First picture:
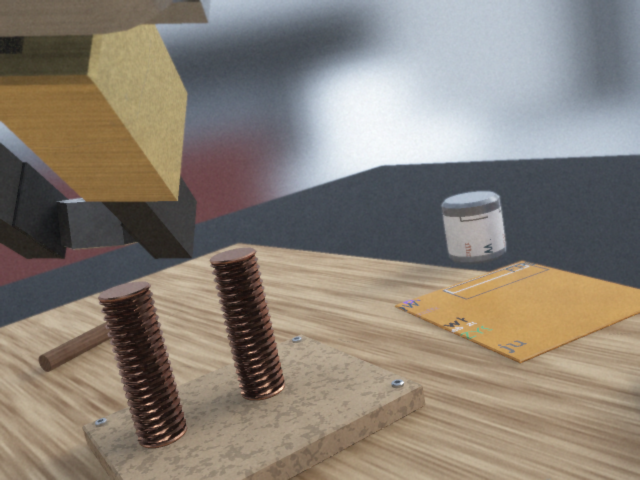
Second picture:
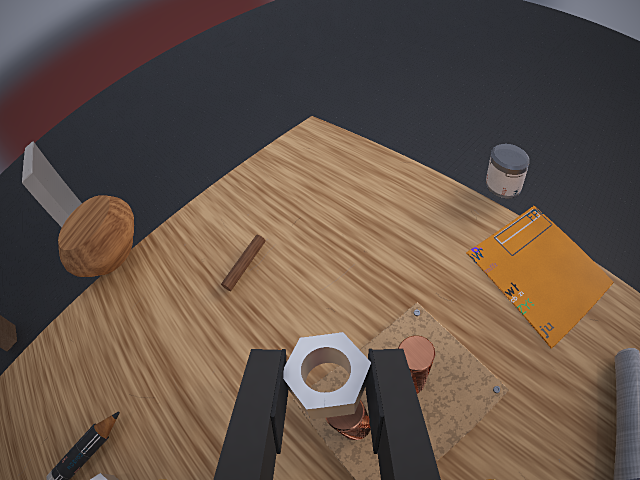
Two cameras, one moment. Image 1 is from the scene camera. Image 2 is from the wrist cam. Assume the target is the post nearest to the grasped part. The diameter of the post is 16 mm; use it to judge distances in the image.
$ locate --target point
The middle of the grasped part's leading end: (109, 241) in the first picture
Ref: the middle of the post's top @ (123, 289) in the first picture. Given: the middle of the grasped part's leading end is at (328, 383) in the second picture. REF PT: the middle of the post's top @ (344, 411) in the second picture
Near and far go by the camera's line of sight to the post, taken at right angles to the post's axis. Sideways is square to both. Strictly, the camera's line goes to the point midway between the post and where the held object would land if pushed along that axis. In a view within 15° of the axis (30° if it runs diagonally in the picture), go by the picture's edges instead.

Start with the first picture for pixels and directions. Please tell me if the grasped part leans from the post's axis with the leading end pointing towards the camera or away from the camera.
Towards
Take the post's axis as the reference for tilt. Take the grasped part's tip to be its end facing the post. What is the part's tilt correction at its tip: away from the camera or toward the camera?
The tip needs 2.8° away from the camera.
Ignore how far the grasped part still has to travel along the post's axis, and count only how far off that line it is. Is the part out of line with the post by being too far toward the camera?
No
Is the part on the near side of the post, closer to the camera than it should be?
No
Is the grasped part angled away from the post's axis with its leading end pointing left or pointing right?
Left
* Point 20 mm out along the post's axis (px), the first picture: (106, 225)
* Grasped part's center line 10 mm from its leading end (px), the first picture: (106, 209)
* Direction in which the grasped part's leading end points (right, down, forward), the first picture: [0.07, 0.99, 0.14]
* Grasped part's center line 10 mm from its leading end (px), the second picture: (326, 373)
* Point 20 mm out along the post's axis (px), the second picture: (336, 401)
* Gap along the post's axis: 13.6 mm
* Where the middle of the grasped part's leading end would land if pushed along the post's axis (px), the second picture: (334, 391)
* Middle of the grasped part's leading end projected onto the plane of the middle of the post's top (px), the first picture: (121, 283)
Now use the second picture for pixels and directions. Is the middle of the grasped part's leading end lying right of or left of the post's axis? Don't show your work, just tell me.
Left
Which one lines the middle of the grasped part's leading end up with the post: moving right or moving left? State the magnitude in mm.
Right, 3.7 mm
